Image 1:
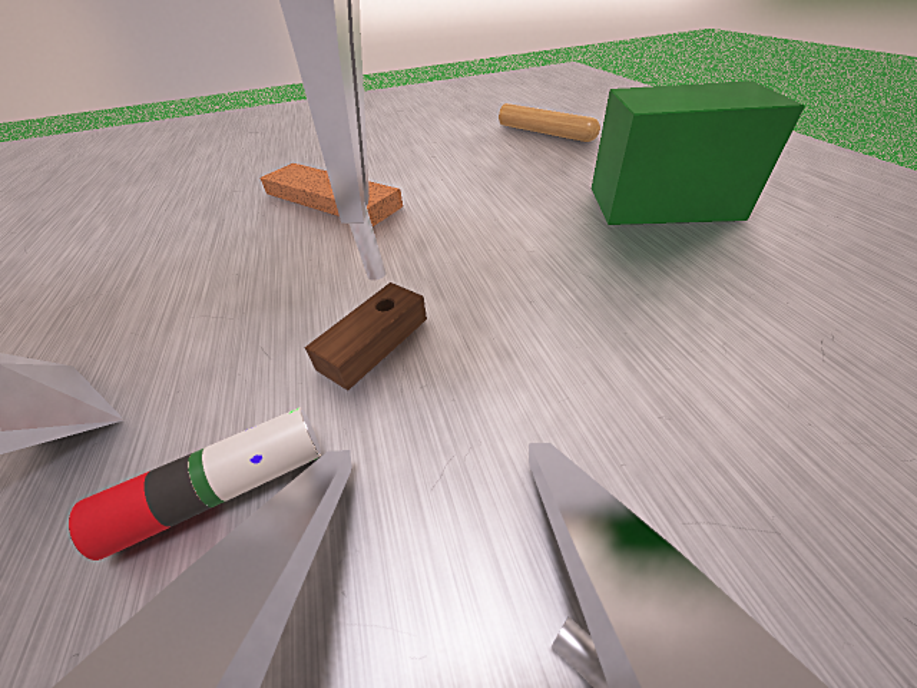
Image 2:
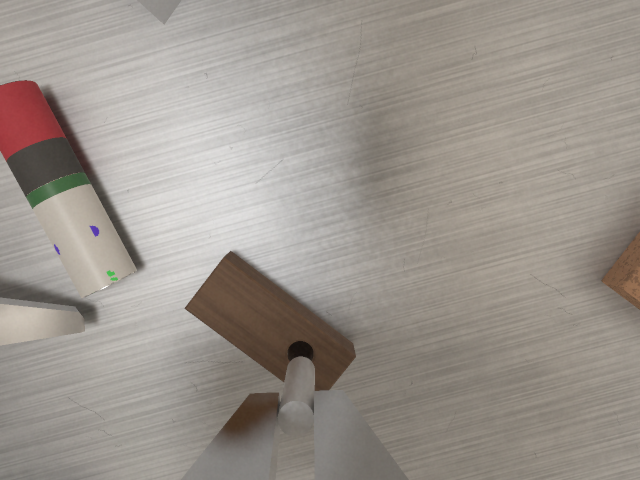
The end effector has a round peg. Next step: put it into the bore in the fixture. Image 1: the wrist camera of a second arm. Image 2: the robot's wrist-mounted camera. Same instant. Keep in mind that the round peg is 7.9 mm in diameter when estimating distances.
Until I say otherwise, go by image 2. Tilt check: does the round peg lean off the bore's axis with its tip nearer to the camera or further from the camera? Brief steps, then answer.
If it were straight, the round peg would be seen about 20° from end-on
It's seen about 16° from end-on
Its rear end leans 20 - 16 = 4° nearer to the camera, so its tip points further from the camera
Answer: Further

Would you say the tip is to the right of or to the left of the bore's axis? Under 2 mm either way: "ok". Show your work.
Tip at [300, 370], bore at [300, 354]
Gap along the axis ≈ 15.6 mm
Pushed straight in, it lands at [302, 352]
Its miss has a component of 1.7 px to the right
Scale that way ≈ 3.24 px/mm
Offset = 1.7 / 3.24 = 0.5 mm
Answer: ok

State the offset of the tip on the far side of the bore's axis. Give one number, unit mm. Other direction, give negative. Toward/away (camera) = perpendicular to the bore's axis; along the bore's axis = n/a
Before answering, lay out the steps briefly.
Image 2: tip at [300, 370], bore at [300, 354]
Image 1: tip at [376, 274], bore at [384, 304]
Let g be the gap along the axis, d the offset away from image 2's camera, and s the offset to the right in image 2
s ≈ 0.5 mm
In image 2 it looks 4.3 mm out along the axis: 0.31 g + 0.95 d = 4.3
In image 1 it looks 12.7 mm out along the axis: 0.79 g - 0.19 d + 0.58 s = 12.7
Solving: g = 15.6 mm, d = -0.6 mm
Answer: -0.6
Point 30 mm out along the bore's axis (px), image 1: [370, 244]
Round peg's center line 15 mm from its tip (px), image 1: [366, 242]
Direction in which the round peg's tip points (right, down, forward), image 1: [0.12, 0.70, 0.70]
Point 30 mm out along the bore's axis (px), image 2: [297, 391]
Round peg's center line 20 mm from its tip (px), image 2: [298, 393]
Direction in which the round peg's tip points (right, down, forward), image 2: [-0.01, -0.05, 1.00]
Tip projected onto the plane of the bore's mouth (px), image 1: [383, 303]
